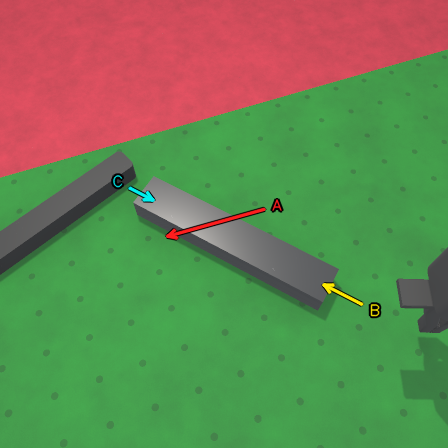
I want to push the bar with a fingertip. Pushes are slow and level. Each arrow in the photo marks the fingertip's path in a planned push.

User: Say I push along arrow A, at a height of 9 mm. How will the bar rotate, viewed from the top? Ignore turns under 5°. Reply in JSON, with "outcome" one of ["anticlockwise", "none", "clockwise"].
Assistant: {"outcome": "anticlockwise"}
